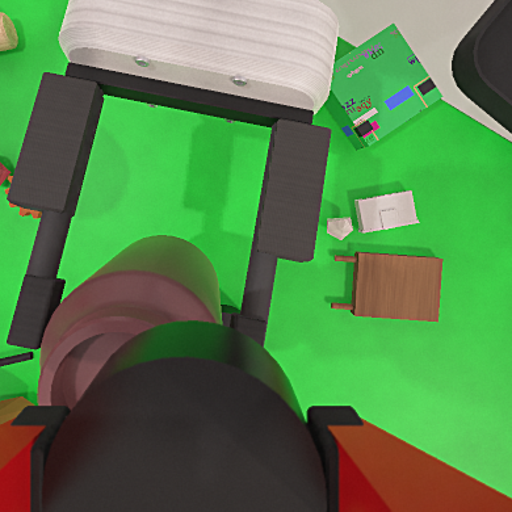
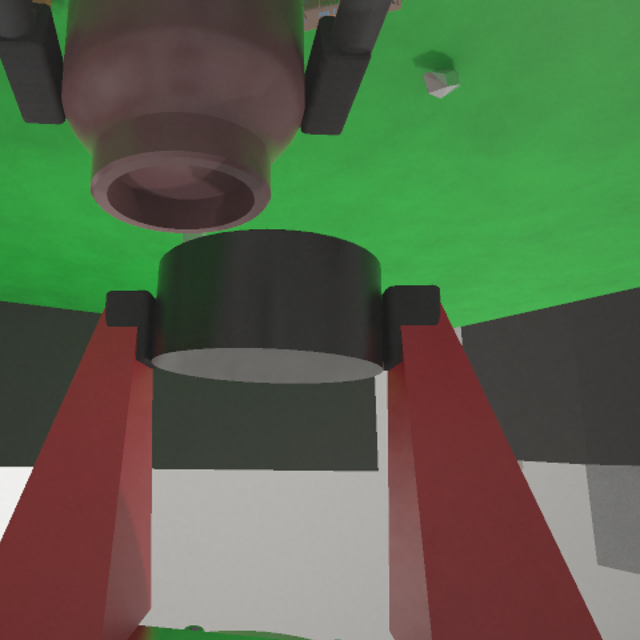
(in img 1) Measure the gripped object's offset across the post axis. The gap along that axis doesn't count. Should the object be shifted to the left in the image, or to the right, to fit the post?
It should be shifted to the left.
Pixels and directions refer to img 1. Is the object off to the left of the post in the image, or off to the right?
It's off to the right.
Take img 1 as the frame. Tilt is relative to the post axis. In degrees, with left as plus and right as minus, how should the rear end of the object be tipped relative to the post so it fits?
-2°
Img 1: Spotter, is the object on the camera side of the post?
Yes
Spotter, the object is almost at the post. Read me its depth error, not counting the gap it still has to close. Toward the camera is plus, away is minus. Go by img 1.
+8.6 mm
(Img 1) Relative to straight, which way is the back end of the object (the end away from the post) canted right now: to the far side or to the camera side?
Camera side
